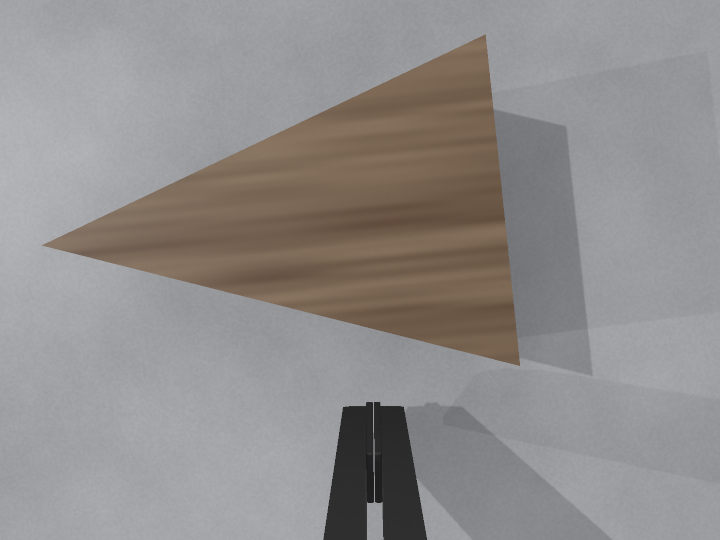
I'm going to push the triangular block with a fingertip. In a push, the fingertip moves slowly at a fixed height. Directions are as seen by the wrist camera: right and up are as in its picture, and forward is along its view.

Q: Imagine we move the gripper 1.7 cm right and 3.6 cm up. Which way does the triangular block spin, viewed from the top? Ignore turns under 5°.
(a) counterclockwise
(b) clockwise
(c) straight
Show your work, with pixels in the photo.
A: The push goes from (373, 425) to (453, 259).
In the photo, it goes mostly up.
The center of mass is at (350, 224).
The push's line passes right of the center of mass.
Pushing up, right of the center of mass, turns it counterclockwise.
Answer: a

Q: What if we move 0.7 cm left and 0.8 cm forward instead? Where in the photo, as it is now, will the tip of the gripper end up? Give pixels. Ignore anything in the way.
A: (341, 415)
